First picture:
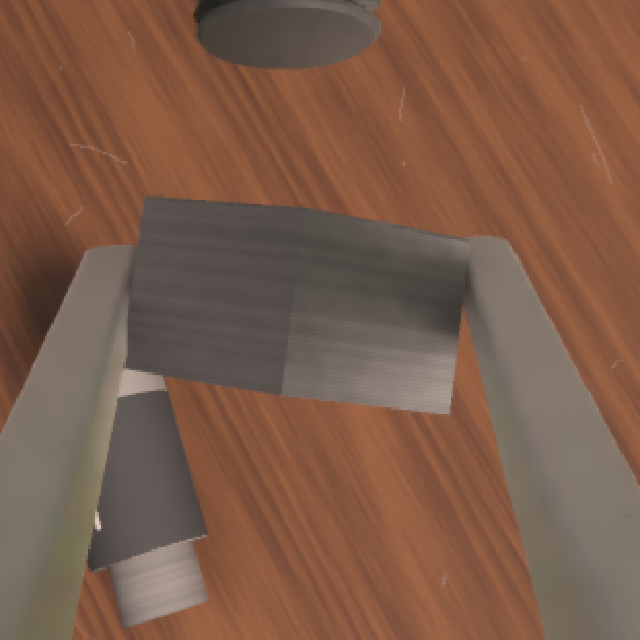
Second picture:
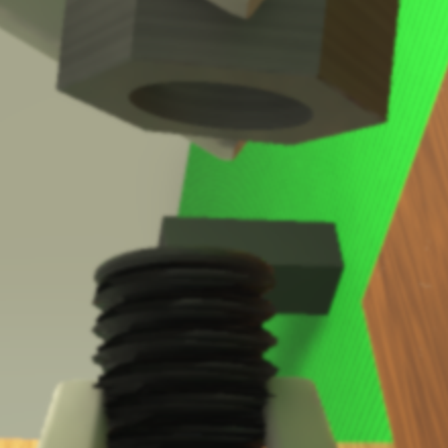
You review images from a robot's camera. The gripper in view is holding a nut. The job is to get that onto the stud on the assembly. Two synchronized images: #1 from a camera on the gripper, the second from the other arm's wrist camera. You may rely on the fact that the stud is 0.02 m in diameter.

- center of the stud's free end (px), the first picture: x=287, y=40
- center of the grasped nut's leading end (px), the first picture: x=307, y=225
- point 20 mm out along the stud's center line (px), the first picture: x=292, y=226
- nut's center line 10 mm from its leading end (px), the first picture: x=294, y=320
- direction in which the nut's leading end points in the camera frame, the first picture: [0.14, -0.99, 0.09]
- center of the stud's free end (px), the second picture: x=183, y=269
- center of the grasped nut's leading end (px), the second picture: x=220, y=107
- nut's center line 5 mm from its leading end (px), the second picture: x=225, y=63
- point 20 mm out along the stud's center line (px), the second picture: x=181, y=93
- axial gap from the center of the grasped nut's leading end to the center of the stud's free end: 19.0 mm
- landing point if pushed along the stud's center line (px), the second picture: x=224, y=272
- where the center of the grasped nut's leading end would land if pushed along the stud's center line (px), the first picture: x=302, y=54
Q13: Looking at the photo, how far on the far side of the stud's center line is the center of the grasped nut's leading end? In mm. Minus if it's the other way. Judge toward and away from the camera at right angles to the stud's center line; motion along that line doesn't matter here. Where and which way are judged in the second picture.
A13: 1.6
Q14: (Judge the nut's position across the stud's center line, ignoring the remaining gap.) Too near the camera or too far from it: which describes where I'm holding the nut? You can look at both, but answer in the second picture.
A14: Too far from it.
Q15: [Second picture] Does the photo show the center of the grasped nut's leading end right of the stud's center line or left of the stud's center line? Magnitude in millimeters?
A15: 4.3 mm right
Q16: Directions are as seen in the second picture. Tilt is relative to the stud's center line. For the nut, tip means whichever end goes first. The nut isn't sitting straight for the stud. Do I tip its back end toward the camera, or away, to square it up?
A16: Away
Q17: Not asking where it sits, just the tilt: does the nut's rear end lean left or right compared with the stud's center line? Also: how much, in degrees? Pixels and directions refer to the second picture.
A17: 7° right
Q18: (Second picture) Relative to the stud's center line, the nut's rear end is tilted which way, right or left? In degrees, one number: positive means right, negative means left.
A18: 7
